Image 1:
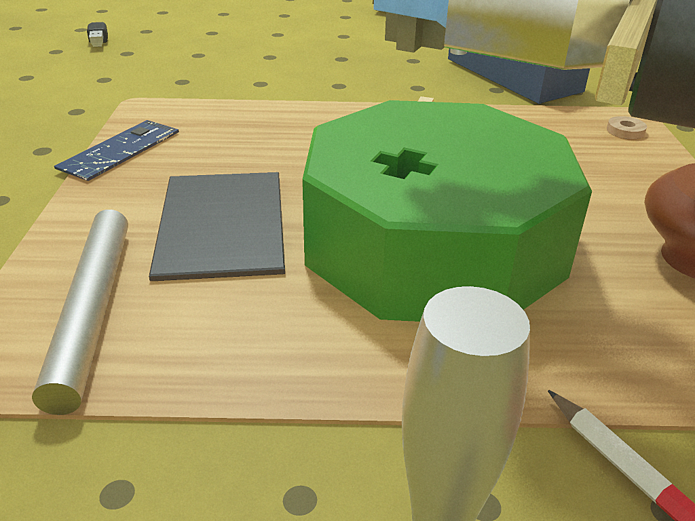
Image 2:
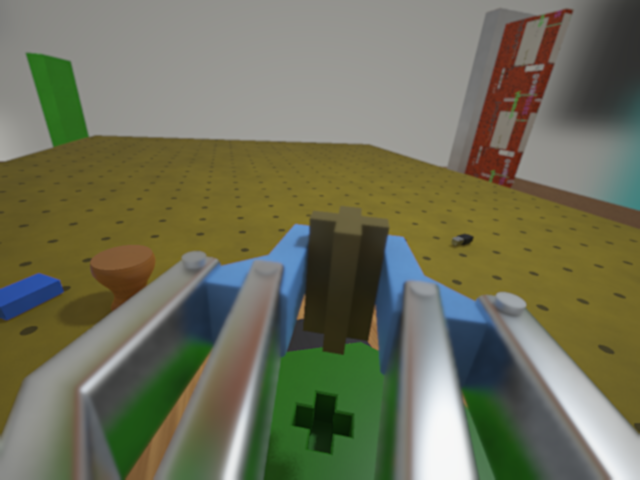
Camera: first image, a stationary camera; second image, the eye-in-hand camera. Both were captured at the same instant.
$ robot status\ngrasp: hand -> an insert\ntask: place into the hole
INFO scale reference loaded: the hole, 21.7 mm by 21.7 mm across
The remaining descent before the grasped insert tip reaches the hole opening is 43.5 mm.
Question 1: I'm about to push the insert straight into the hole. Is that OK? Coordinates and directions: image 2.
Yes. It's lined up and straight, so guide it straight in.

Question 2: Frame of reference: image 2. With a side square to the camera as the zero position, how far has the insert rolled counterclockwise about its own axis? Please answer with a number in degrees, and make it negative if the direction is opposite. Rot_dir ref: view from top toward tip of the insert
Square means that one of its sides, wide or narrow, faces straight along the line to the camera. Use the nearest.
0
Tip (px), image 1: (416, 42)
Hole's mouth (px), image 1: (404, 162)
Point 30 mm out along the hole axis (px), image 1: (410, 82)
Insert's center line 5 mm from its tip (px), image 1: (417, 26)
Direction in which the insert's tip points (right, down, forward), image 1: [-0.02, 0.81, 0.59]
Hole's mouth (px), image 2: (323, 419)
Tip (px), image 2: (335, 329)
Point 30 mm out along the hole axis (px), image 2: (330, 359)
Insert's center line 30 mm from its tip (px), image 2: (346, 240)
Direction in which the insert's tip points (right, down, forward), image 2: [-0.06, 0.91, 0.42]
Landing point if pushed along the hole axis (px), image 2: (324, 421)
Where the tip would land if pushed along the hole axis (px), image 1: (406, 162)
